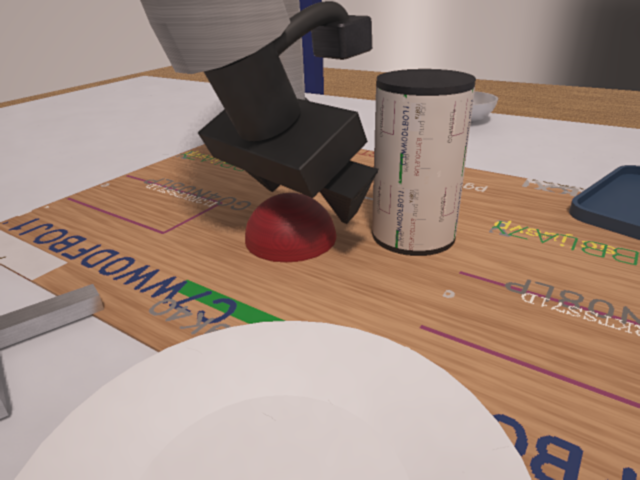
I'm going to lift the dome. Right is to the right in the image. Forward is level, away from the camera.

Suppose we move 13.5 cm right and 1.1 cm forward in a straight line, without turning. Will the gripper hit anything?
Yes.
